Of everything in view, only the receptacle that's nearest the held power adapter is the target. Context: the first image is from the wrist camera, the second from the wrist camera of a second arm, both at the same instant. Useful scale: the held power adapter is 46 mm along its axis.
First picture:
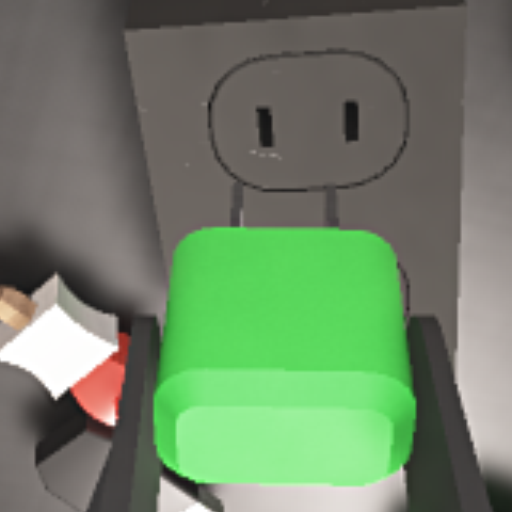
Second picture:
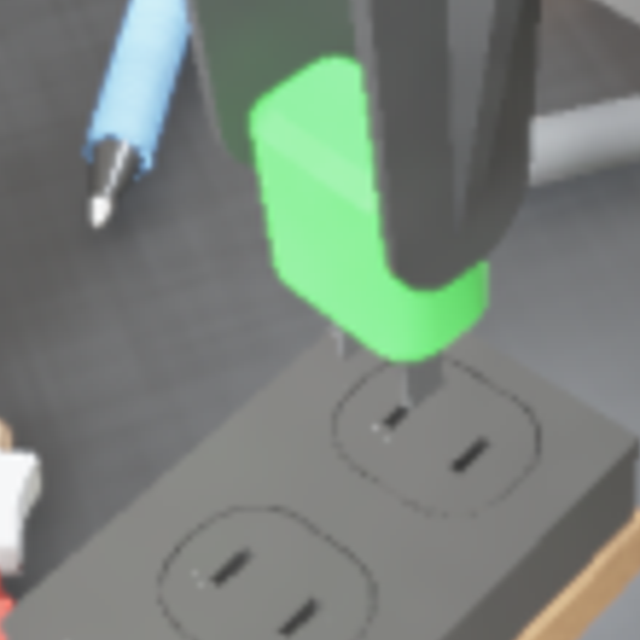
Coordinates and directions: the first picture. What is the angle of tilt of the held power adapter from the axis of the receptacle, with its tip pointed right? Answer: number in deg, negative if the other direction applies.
0
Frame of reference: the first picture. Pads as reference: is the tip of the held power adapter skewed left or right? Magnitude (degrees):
2° right
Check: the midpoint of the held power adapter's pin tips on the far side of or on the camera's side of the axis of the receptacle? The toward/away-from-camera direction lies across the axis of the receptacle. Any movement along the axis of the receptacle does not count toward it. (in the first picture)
Far side
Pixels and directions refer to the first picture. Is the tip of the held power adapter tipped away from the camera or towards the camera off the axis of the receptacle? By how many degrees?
0°
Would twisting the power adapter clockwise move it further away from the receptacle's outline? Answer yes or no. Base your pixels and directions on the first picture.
Yes
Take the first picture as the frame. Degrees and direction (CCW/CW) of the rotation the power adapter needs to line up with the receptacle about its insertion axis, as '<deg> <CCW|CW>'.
5 CCW
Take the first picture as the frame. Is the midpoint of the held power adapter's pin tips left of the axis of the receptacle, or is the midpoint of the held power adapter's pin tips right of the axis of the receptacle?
Left
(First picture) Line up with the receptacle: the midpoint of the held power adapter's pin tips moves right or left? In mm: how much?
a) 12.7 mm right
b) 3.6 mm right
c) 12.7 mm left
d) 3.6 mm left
b
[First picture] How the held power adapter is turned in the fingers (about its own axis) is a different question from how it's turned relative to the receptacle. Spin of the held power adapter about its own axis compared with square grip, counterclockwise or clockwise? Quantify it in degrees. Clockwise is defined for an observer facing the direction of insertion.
0°
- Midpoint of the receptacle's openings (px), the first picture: (308, 124)
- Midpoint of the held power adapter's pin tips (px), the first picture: (284, 200)
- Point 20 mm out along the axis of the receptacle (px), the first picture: (310, 201)
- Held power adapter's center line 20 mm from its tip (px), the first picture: (283, 291)
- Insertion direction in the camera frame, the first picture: [0.03, -0.60, 0.80]
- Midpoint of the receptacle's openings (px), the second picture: (436, 432)
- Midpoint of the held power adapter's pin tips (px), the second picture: (391, 371)
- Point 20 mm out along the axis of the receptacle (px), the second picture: (428, 338)
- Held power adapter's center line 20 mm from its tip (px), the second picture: (379, 269)
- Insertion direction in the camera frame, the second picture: [0.16, 0.65, 0.74]
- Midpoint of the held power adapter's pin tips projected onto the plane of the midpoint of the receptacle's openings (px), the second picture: (398, 435)
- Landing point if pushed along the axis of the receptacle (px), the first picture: (284, 147)
